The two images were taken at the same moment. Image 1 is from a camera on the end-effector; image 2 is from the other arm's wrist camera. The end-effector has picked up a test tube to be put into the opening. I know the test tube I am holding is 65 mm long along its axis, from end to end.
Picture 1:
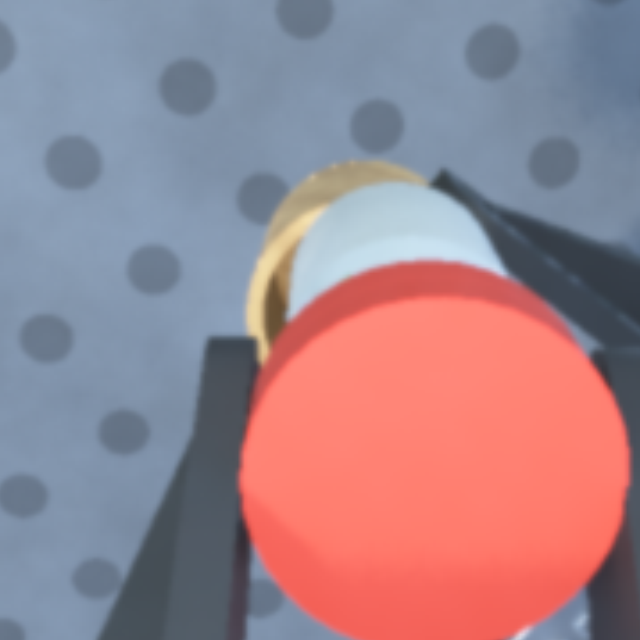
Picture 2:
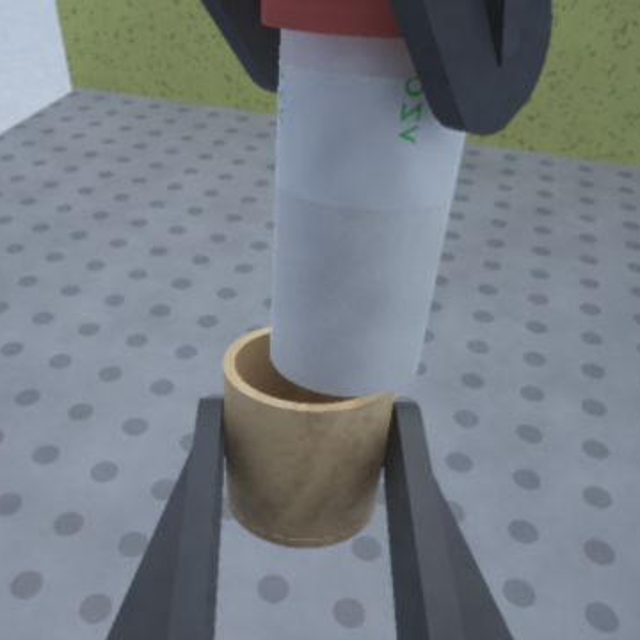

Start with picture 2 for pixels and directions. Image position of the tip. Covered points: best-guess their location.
(343, 359)
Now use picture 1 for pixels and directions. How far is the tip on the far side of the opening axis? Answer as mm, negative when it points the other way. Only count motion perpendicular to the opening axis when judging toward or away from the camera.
-4.7
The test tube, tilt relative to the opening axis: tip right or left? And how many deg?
left, 1.5°
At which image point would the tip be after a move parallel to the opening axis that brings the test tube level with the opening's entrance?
(393, 281)
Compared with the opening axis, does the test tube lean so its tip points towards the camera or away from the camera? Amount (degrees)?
towards, 0.8°
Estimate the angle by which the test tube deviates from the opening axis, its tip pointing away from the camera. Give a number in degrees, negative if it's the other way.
-0.8
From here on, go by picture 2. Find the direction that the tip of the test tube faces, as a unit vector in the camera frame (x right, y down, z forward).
[-0.02, 0.80, 0.60]
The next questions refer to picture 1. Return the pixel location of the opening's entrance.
(366, 317)
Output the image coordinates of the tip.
(393, 282)
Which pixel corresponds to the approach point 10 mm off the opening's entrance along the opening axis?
(366, 338)
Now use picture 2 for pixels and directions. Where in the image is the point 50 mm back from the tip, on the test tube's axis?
(379, 47)
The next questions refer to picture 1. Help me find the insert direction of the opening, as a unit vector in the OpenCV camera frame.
[0.01, -0.31, 0.95]
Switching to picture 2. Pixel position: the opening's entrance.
(309, 362)
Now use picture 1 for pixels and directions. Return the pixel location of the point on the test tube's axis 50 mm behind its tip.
(421, 418)
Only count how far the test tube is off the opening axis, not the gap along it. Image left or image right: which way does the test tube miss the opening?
Image right
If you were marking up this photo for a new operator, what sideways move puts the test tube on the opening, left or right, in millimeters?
Left, 4.0 mm
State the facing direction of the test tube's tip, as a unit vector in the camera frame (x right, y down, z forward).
[-0.02, -0.32, 0.95]
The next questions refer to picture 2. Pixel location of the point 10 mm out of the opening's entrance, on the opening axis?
(313, 313)
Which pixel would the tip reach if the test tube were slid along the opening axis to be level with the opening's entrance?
(342, 362)
